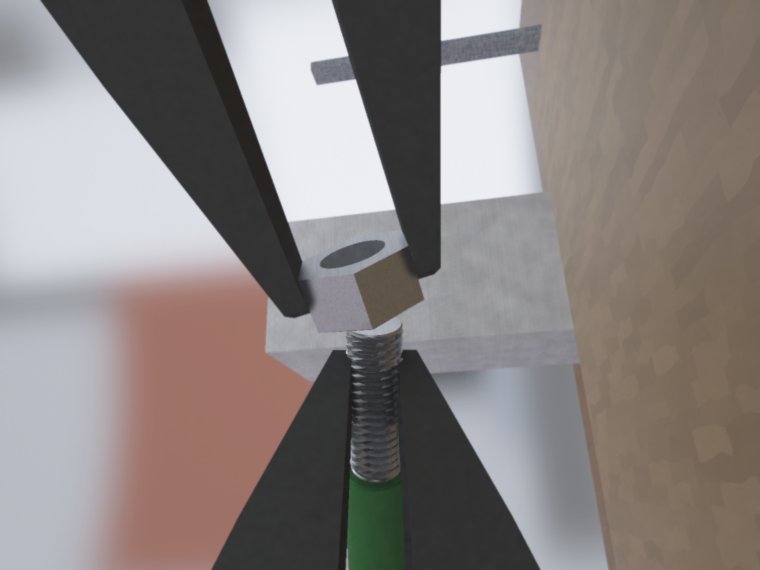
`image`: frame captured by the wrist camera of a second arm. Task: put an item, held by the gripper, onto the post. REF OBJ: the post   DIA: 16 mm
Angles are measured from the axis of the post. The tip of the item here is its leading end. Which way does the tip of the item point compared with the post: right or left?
Right
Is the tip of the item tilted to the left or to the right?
The tip is tilted to the right.
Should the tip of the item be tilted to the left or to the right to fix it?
The tip should be tilted to the left.
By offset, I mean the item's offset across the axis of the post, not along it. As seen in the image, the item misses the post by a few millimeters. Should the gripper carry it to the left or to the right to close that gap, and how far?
To the right, 1.0 mm
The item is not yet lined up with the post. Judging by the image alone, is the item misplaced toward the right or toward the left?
Toward the left
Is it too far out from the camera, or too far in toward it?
Too far in toward the camera, 11.5 mm.
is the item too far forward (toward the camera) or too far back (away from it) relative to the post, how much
too far forward, 11.5 mm
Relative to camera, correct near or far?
Far
